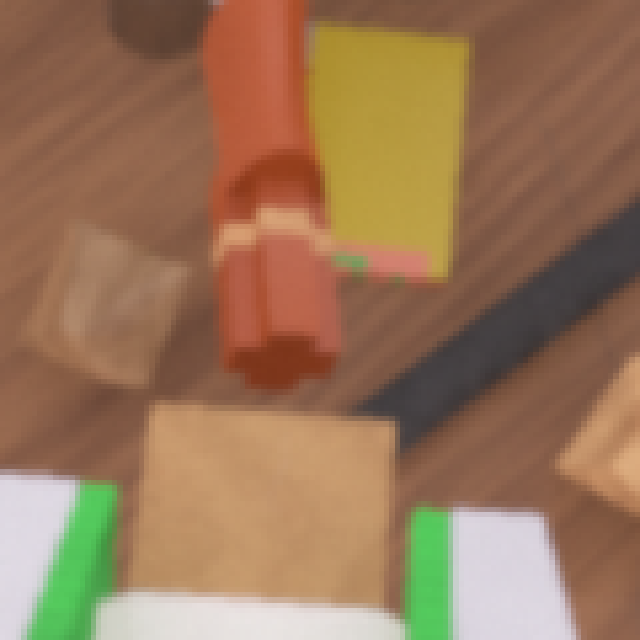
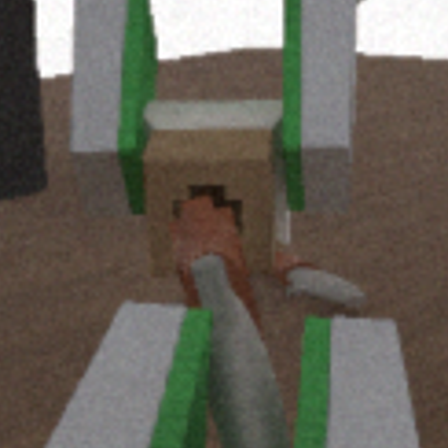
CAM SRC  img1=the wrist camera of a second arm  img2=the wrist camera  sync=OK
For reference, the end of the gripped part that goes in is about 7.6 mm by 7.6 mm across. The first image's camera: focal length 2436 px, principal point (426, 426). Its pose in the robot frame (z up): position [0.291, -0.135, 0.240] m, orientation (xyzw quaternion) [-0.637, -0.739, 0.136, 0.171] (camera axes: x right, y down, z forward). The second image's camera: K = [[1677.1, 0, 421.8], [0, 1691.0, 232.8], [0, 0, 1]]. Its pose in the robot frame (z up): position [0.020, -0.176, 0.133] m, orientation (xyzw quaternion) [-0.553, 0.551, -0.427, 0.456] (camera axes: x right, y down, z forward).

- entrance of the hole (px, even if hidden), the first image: (273, 469)
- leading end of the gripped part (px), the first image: (282, 363)
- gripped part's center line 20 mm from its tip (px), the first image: (262, 131)
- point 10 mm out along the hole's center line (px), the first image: (285, 345)
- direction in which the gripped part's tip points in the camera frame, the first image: [0.10, 0.85, -0.51]
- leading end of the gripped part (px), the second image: (202, 226)
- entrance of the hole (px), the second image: (208, 217)
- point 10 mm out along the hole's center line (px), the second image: (202, 243)
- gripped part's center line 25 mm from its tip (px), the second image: (220, 300)
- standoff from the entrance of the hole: 7.7 mm
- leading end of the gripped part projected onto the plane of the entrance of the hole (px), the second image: (207, 207)
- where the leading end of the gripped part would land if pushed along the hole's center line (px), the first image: (273, 459)
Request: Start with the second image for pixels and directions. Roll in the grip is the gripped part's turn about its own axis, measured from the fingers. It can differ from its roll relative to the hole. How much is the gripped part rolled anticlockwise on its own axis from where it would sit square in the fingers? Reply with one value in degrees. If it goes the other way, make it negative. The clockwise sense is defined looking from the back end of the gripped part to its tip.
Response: 18
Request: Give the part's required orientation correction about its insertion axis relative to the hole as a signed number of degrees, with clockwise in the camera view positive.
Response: 12°
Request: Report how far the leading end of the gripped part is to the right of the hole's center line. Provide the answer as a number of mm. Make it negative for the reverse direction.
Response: -0.4
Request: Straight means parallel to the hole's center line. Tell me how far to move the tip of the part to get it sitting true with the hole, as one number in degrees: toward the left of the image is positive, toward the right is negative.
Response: -9°
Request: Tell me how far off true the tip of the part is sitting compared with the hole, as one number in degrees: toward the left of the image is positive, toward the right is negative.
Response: 9°
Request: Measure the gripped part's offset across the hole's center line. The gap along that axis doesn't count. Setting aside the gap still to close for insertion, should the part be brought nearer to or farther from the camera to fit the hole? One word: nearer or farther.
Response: farther
